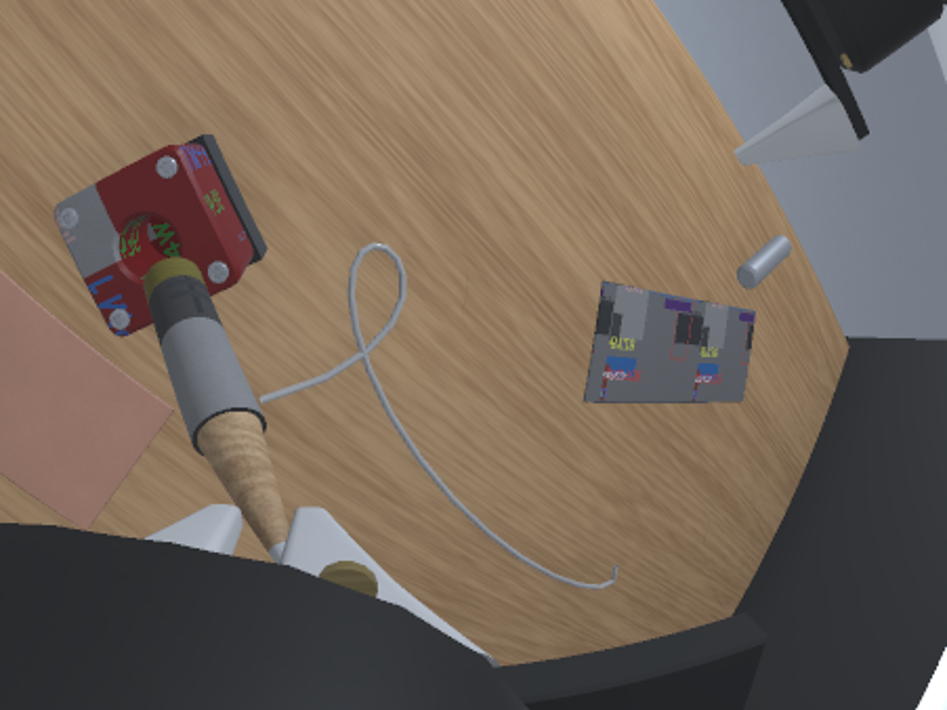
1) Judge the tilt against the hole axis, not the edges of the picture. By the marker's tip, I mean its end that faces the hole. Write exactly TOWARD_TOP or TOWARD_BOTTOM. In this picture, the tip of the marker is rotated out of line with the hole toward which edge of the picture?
TOWARD_TOP

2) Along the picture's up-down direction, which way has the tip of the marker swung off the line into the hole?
Upward

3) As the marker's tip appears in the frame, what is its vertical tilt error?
Tip tilted up

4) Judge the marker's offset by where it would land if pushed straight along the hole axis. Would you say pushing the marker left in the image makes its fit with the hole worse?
No

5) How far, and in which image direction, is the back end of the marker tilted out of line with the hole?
22° to the right

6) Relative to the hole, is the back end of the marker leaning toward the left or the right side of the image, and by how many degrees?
Toward the right side, 22 degrees

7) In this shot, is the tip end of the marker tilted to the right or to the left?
It's tilted to the left.

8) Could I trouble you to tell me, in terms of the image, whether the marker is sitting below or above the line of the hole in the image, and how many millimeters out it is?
Below, 4.9 mm

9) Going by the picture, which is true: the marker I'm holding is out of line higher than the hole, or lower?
lower
